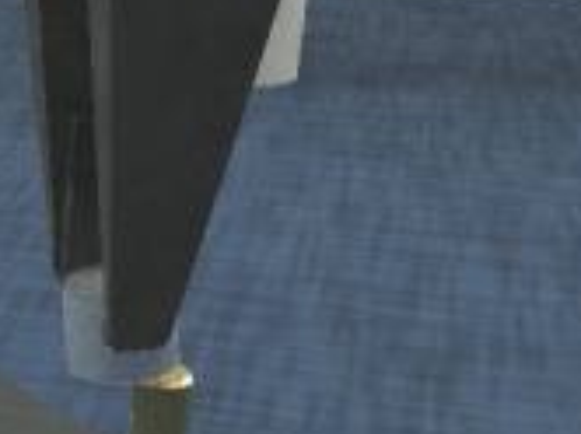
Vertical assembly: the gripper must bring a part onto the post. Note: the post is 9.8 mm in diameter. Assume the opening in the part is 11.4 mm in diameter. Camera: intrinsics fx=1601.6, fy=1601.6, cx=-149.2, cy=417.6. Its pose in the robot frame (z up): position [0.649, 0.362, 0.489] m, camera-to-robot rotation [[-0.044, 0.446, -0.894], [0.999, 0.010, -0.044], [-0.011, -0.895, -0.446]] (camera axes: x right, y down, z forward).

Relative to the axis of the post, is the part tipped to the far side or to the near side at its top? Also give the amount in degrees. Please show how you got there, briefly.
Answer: If it were straight, the part would be seen about 66° from end-on
It's seen about 67° from end-on
Its top leans 67 - 66 = 1° to the far side, so its lower end points to the near side
So: Far side, 1°

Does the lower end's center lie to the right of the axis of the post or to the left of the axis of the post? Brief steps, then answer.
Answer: Lower end at (123, 363), post at (163, 372)
Gap along the axis ≈ 2.1 mm
Pushed straight on, it lands at (122, 374)
Its miss has a component of 40.6 px left
Scale that way ≈ 6.12 px/mm
Offset = 40.6 / 6.12 = 6.6 mm
So: Left

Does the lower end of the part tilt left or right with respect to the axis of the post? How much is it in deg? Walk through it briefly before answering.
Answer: Lower end at (123, 363)
10 mm back along its center line: (120, 306)
If it were straight, that would be at (127, 307)
The difference has a component of 7.1 px left
At about 6.24 px/mm, that's 7.1 / 6.24 = 1.1 mm
Its top leans asin(1.1 / 10) = 6° that way, so its lower end points right
So: Right, 6°

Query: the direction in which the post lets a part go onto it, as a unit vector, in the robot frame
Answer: [0.00, 0.00, -1.00]

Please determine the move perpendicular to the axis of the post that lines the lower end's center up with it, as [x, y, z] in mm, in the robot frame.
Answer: [-1.1, 6.9, 0.0]

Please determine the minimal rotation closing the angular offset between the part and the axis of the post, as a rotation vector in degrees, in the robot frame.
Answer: [-6, 2, 0]

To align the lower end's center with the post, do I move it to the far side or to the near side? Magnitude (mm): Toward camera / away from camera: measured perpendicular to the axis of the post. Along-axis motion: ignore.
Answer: Far side, 2.2 mm

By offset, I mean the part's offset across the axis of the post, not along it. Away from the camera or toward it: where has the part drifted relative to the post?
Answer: Toward it
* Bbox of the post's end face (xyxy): [138, 361, 188, 382]
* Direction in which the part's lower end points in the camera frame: [0.12, 0.90, 0.41]
